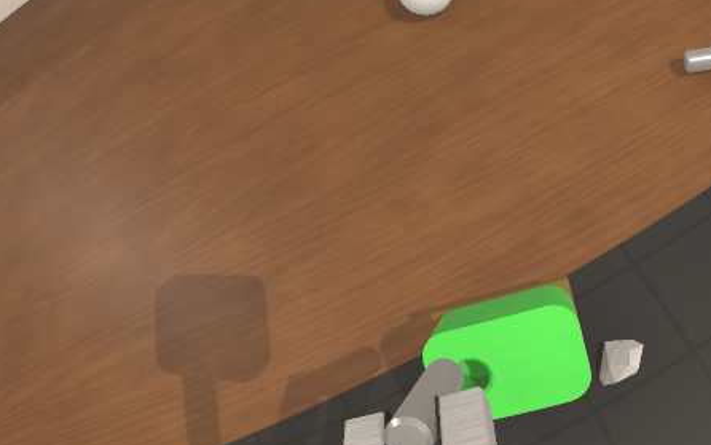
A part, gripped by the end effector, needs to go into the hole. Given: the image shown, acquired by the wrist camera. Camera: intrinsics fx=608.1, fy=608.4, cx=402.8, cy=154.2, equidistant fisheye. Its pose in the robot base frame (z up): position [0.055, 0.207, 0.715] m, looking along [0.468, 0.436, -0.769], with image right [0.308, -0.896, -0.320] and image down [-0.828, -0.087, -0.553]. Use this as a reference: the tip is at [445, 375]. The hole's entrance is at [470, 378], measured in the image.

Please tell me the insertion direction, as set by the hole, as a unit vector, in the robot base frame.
[0.50, 0.24, -0.83]
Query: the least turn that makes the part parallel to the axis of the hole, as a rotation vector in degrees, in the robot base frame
[2, 1, 2]
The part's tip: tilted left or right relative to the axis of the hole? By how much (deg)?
3° right
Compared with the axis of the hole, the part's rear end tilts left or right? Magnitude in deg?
3° left
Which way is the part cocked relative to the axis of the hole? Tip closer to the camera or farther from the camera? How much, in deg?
2° closer
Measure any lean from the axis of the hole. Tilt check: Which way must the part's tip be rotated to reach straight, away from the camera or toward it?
The tip must be rotated 2° away from the camera.
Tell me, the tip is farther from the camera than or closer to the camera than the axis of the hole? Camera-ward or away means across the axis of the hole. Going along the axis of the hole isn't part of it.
closer
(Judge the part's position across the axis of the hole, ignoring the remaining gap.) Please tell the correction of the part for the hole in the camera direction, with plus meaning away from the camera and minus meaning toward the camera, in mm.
+11.3 mm
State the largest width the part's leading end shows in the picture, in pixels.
31
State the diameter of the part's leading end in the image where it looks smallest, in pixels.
28
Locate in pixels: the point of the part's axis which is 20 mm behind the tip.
[430, 400]
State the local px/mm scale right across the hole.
2.8
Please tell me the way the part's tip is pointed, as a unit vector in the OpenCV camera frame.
[0.25, 0.01, 0.97]
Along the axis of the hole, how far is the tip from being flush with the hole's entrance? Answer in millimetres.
34.8 mm
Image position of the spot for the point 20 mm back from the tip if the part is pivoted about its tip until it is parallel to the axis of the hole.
[434, 399]
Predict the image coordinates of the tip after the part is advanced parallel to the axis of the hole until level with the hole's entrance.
[458, 342]
